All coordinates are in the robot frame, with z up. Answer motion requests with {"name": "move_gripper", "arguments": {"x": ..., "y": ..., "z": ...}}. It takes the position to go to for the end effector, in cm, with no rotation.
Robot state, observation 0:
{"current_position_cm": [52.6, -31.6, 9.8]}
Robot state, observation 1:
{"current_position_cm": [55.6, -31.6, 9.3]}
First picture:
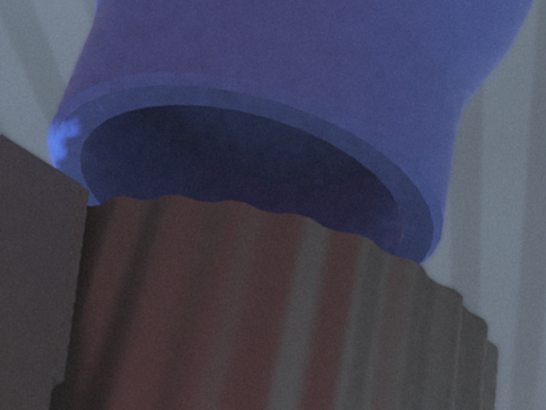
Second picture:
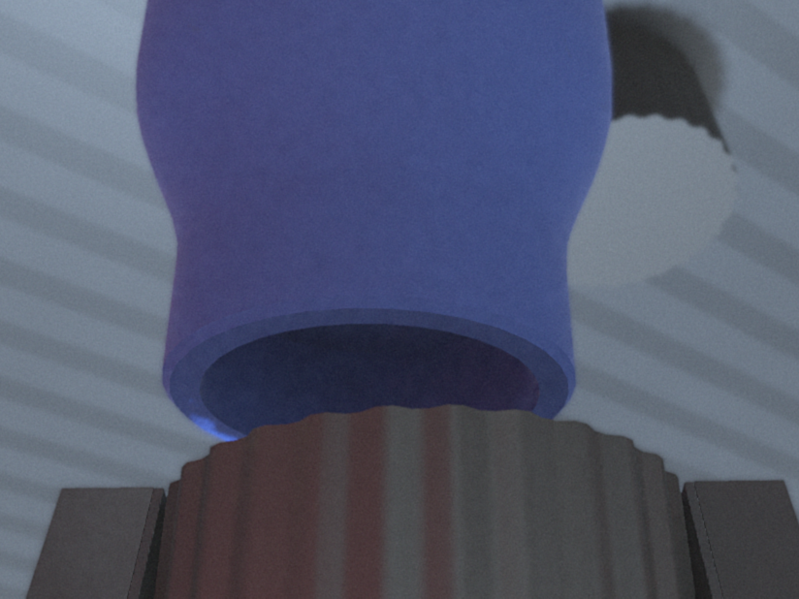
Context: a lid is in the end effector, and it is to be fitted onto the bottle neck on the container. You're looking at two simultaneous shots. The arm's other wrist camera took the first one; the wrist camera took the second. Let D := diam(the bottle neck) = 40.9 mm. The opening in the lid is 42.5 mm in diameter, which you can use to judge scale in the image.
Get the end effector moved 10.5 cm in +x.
{"name": "move_gripper", "arguments": {"x": 66.1, "y": -31.6, "z": 9.3}}

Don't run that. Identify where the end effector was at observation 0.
[52.6, -31.6, 9.8]
